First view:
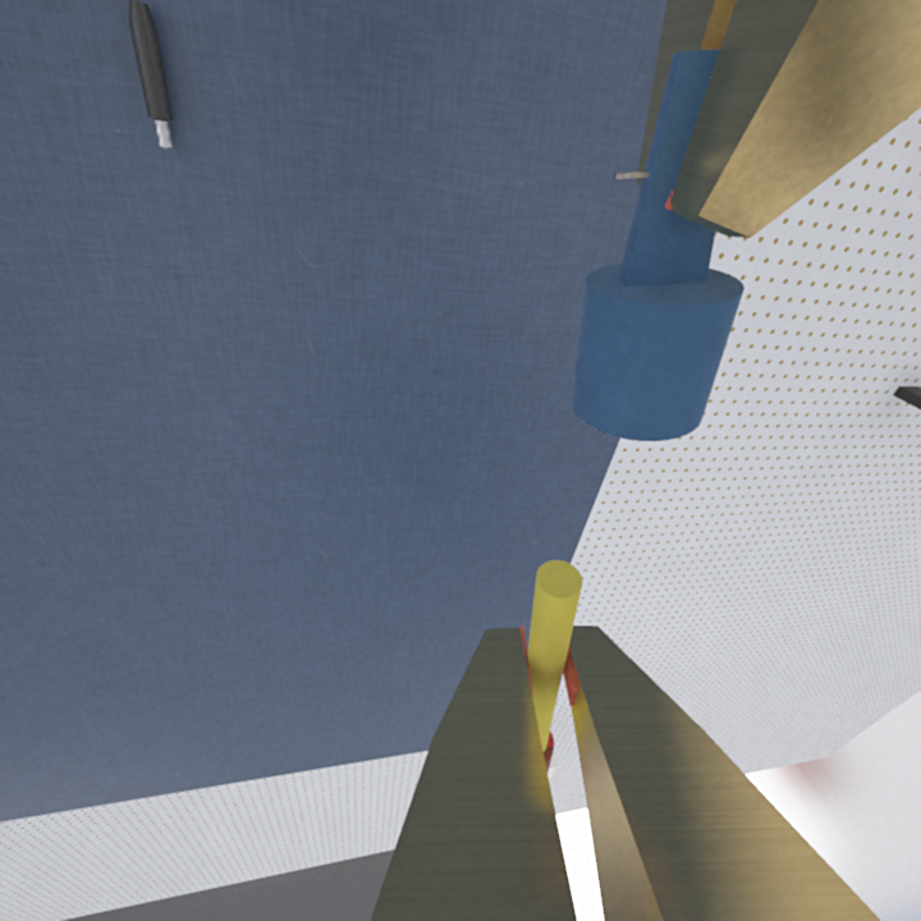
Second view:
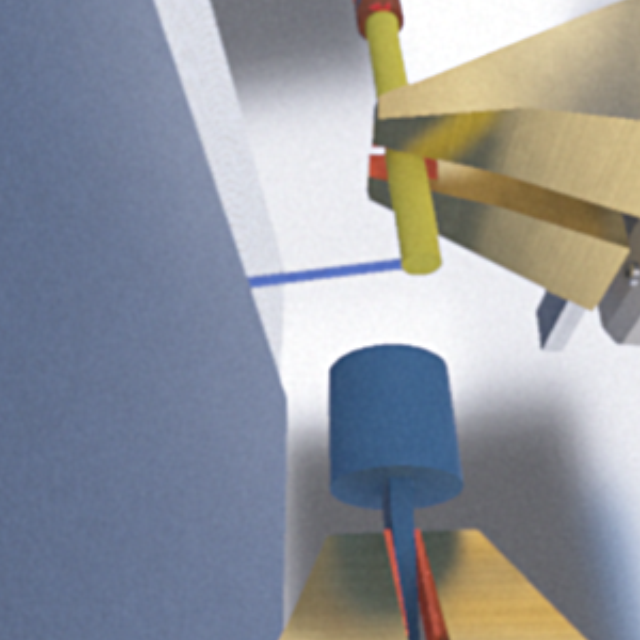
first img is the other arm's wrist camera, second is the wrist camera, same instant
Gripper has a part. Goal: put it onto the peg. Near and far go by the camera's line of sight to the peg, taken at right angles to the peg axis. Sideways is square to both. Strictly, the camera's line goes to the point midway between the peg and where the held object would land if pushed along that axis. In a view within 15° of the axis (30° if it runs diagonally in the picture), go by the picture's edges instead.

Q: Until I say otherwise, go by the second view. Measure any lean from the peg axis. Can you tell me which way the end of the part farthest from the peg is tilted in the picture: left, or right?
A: Left
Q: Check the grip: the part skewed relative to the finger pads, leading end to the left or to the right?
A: Right
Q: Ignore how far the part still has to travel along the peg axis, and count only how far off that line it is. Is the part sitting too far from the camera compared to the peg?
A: No
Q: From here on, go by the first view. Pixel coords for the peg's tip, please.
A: [559, 578]
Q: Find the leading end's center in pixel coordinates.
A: [634, 407]
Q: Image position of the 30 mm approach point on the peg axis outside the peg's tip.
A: [584, 429]
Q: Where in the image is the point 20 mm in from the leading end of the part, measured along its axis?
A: [665, 261]
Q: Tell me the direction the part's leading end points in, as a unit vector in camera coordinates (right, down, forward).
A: [0.04, 0.80, 0.60]
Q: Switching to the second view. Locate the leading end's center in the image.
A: [387, 371]
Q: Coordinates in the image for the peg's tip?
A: [422, 264]
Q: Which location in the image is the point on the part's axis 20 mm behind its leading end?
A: [397, 505]
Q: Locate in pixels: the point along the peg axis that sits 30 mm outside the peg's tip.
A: [448, 420]
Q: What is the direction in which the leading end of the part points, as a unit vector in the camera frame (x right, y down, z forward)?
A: [0.02, -0.81, 0.59]
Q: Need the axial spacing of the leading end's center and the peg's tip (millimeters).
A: 26
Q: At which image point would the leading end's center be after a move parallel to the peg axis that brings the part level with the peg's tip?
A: [369, 232]
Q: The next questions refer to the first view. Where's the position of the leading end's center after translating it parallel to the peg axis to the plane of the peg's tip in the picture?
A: [604, 529]
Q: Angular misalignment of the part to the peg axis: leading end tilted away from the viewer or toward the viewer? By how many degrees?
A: 2.2° toward
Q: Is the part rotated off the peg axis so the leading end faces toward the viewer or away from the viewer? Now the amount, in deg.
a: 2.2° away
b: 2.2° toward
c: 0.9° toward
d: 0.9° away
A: b
